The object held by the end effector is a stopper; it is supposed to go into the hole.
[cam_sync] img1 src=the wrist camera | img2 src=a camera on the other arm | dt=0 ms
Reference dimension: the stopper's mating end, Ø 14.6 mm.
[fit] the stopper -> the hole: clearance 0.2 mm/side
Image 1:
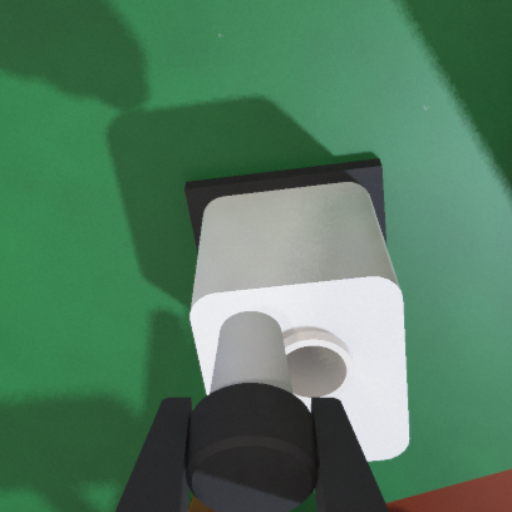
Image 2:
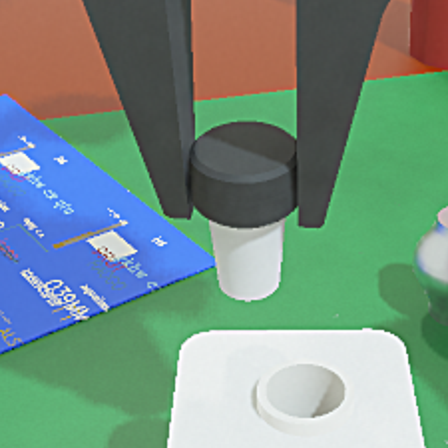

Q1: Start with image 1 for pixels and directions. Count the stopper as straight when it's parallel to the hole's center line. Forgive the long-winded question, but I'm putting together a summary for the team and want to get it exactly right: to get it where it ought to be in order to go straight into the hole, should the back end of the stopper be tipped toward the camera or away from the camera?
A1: Toward
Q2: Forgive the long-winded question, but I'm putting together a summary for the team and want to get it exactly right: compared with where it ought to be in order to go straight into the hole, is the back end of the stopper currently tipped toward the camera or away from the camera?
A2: Away
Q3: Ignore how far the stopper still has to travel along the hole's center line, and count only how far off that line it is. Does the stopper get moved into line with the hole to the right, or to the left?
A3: right
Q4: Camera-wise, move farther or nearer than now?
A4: Farther
